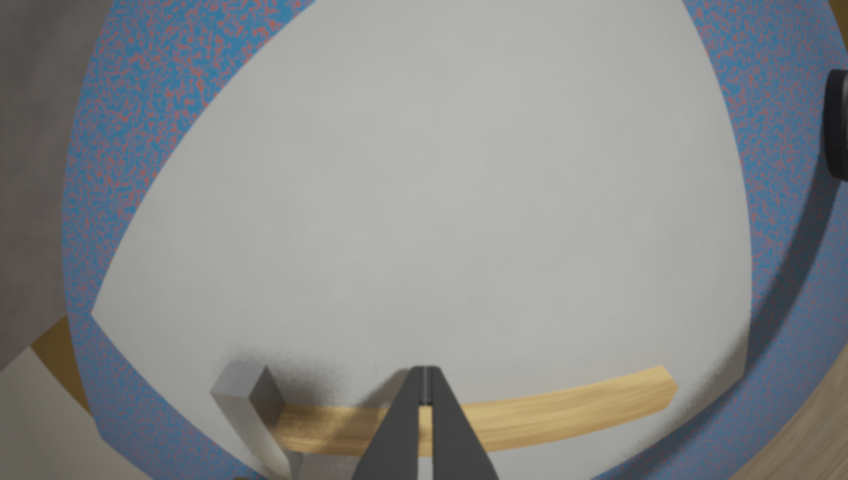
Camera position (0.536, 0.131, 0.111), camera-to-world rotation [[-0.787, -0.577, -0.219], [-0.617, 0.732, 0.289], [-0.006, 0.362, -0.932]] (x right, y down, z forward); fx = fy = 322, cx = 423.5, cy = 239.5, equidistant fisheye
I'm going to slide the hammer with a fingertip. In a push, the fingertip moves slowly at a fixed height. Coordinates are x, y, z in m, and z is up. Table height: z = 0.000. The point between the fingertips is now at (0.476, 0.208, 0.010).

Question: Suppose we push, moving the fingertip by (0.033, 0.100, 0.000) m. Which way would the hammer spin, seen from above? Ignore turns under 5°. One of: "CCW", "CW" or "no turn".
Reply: no turn
